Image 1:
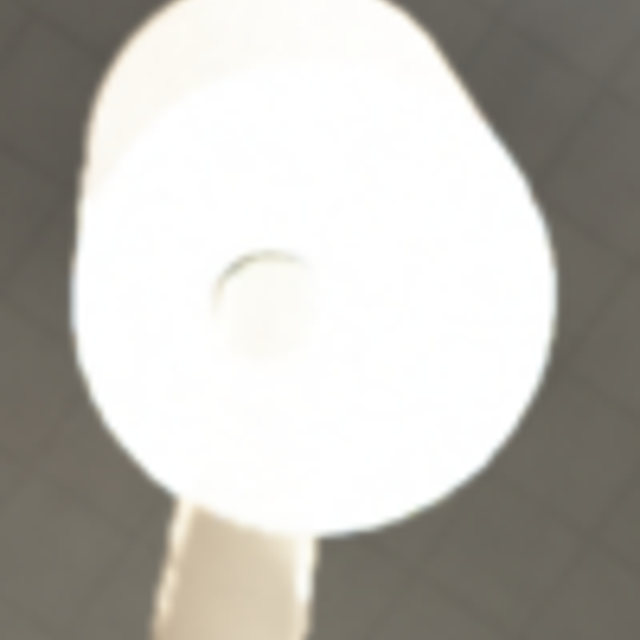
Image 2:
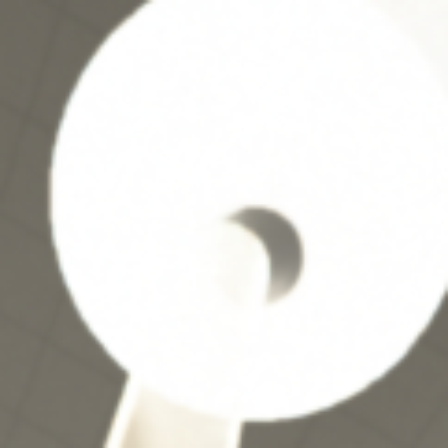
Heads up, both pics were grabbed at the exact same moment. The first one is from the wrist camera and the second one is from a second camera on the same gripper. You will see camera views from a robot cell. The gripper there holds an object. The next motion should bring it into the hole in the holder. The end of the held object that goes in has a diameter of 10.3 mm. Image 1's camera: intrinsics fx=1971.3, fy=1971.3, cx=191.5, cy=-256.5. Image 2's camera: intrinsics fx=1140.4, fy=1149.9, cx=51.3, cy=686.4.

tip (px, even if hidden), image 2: (219, 267)
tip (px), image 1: (278, 303)
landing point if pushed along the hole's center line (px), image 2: (232, 255)
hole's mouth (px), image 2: (253, 260)
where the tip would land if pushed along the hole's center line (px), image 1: (274, 285)
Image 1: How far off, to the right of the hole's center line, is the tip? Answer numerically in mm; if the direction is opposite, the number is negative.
+1.2
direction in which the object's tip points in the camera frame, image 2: [0.21, -0.65, 0.73]
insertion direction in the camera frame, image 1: [-0.02, -0.07, 1.00]
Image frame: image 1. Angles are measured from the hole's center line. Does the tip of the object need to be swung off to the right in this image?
No.
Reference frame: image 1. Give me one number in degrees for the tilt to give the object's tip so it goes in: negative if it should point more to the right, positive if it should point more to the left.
+10°
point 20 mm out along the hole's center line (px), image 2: (196, 315)
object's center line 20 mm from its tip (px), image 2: (198, 349)
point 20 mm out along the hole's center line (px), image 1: (280, 389)
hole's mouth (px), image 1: (266, 307)
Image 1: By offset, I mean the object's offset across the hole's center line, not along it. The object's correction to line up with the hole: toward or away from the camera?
Away
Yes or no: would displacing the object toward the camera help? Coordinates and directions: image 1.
No
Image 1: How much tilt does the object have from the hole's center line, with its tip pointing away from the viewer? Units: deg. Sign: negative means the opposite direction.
-9
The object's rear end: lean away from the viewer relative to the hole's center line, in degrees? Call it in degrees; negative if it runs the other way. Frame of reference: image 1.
+9
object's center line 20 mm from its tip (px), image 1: (260, 426)
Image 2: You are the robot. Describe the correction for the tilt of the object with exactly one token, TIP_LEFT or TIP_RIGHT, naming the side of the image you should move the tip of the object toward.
TIP_RIGHT
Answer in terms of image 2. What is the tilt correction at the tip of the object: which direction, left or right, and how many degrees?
Right, 12°
